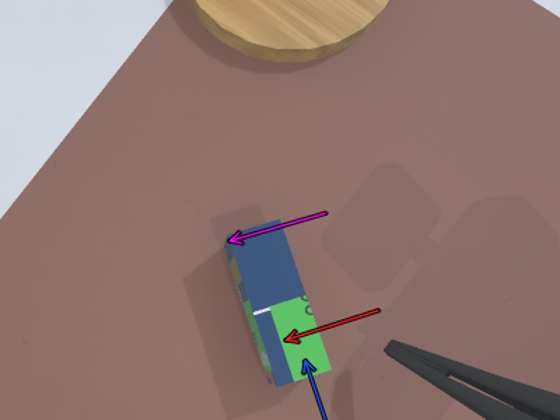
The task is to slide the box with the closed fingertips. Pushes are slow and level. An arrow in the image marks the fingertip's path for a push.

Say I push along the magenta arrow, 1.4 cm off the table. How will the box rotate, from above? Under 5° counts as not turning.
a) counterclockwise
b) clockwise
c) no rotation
a
